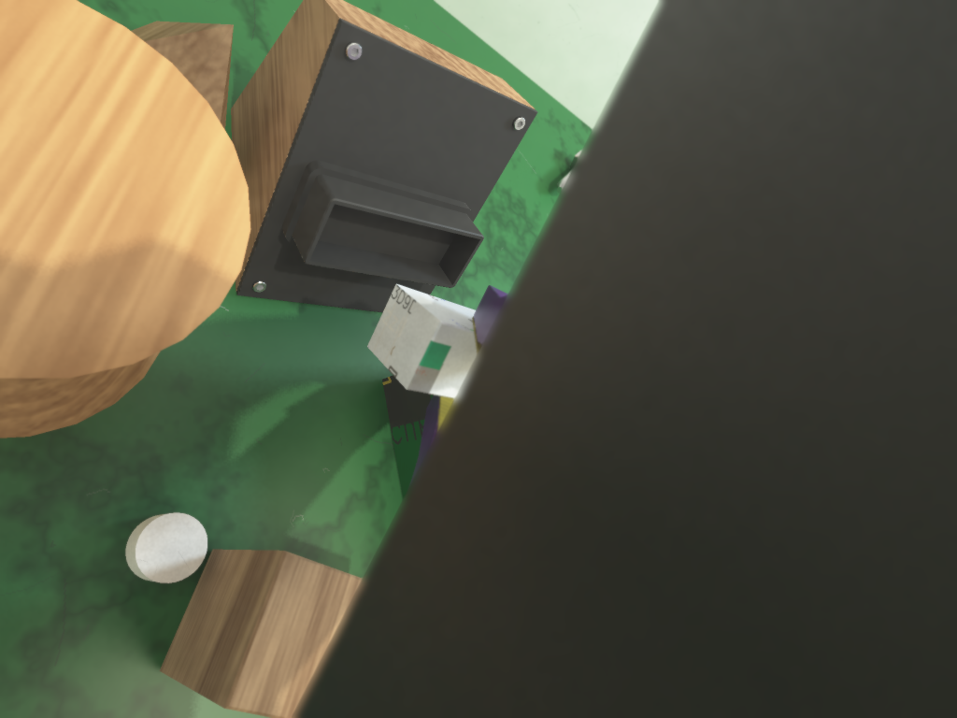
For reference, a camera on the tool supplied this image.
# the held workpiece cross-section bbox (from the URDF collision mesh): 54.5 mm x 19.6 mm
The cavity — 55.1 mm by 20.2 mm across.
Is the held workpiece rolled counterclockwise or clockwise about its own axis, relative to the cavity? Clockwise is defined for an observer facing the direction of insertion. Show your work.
Across its leading end, its midline runs from (440, 361) to (466, 308)
Matched to the cavity, that would run from (443, 362) to (463, 307)
So it's rolled about 8° clockwise
Final answer: clockwise
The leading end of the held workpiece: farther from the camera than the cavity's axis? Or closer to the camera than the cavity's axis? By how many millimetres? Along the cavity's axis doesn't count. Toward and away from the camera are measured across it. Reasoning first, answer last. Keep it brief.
Leading end at (453, 335), cavity at (400, 249)
Gap along the axis ≈ 31.4 mm
Pushed straight in, it lands at (414, 272)
Its miss has a component of 26.3 px farther from the camera
Scale that way ≈ 2.2 px/mm
Offset = 26.3 / 2.2 = 12.0 mm
Final answer: farther, 12.0 mm
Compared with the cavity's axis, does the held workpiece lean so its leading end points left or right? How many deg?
left, 12°
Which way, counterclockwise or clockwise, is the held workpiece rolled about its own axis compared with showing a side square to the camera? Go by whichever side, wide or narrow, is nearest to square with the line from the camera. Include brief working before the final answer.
Across its leading end, its midline runs from (440, 361) to (466, 308)
Square to the camera, that would run from (433, 358) to (473, 312)
So it's rolled about 19° counterclockwise
Final answer: counterclockwise
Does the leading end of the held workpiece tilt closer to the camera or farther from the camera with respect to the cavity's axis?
farther
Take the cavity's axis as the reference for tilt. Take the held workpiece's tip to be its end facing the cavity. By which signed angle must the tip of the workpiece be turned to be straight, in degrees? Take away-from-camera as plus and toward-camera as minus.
-12°
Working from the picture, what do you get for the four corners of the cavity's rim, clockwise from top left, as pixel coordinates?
(334, 204), (480, 239), (452, 285), (309, 261)
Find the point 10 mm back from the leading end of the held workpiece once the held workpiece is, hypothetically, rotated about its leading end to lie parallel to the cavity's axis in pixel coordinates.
(467, 358)
